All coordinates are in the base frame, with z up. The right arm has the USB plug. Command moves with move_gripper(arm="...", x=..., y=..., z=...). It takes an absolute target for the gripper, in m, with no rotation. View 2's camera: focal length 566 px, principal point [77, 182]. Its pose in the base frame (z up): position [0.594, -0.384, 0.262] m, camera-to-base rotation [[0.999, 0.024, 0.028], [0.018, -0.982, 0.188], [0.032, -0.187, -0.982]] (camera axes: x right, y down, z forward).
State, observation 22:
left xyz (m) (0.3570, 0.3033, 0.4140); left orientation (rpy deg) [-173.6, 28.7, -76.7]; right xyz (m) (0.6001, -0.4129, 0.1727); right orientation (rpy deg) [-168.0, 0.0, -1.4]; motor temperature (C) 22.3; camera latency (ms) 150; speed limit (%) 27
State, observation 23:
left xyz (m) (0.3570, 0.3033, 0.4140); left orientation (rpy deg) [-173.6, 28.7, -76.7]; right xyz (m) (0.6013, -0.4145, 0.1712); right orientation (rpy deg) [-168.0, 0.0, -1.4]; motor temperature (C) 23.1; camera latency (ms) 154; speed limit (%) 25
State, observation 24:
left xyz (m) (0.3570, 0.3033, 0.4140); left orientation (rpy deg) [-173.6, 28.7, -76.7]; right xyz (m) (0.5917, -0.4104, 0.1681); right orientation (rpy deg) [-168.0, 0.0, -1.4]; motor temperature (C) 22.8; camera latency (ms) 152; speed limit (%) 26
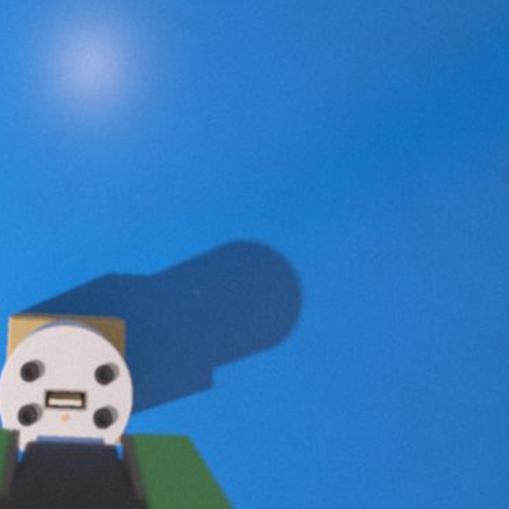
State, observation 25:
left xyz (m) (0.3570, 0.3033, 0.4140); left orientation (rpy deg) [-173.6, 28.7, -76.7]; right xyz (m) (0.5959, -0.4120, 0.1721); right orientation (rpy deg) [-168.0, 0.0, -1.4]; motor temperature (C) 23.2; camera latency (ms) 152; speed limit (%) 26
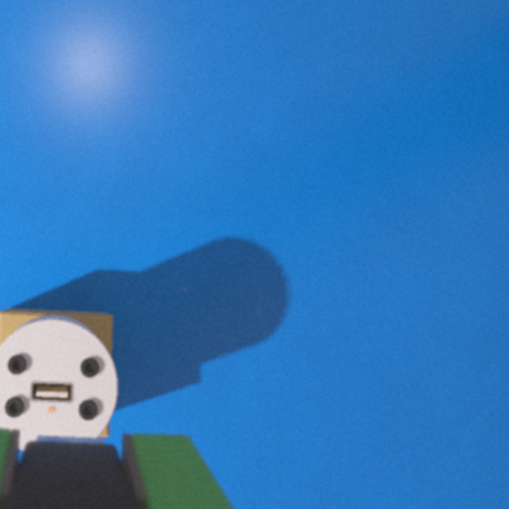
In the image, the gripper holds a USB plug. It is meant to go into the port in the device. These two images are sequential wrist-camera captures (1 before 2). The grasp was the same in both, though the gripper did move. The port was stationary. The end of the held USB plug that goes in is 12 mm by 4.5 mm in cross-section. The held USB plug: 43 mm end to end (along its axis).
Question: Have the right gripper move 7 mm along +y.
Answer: move_gripper(arm="right", x=0.5959, y=-0.4050, z=0.1721)
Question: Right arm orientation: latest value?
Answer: [-168.0, 0.0, -1.4]
